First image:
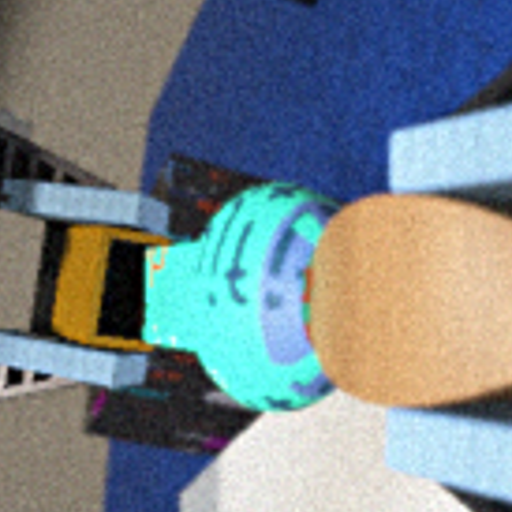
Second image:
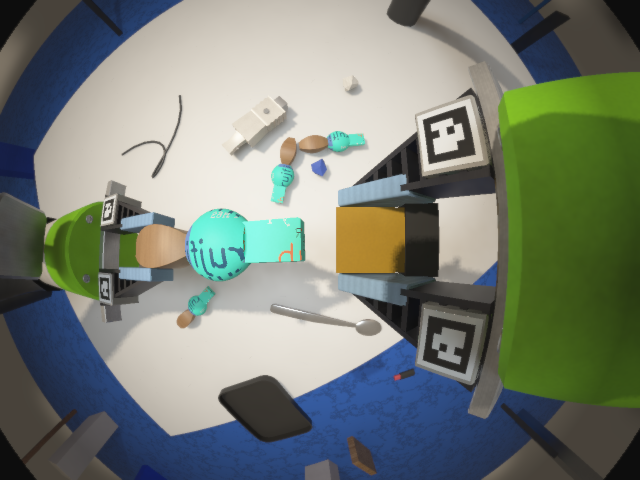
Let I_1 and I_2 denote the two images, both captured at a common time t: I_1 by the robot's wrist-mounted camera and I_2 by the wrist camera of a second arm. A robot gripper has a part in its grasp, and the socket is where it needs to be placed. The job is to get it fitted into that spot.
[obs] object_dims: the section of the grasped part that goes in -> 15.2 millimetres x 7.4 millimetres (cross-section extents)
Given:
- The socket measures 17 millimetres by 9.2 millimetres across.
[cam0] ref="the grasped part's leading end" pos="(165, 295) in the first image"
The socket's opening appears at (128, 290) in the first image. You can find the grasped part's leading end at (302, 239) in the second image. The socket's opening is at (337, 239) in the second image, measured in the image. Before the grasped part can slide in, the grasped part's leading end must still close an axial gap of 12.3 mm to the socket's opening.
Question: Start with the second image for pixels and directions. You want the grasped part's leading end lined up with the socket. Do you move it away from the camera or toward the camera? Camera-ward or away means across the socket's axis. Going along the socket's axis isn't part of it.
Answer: Toward
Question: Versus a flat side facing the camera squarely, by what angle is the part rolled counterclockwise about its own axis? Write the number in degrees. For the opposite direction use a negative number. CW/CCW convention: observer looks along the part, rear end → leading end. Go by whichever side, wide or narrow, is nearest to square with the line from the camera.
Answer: 7.4
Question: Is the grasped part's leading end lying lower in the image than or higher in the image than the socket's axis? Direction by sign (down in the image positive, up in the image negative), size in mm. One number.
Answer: 0.0
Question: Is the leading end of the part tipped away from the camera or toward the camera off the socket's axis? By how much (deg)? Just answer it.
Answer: Toward, 0.4 degrees
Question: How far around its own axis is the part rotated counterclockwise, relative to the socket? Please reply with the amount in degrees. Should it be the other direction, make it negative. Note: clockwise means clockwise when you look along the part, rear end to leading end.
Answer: 6.7
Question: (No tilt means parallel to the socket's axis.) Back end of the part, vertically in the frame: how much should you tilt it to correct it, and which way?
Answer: 3.1°, up
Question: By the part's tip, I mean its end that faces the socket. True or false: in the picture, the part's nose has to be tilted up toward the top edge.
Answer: False
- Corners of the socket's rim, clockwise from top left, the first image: (111, 238), (159, 246), (145, 340), (97, 334)
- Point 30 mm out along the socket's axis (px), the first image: (201, 301)
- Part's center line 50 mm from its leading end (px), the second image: (191, 246)
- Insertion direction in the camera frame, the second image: [0.99, 0.00, -0.13]
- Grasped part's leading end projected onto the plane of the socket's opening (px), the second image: (337, 239)
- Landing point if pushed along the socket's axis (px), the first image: (137, 291)
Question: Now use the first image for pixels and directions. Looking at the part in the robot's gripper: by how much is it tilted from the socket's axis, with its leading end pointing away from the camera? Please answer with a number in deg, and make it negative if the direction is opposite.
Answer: -0.4
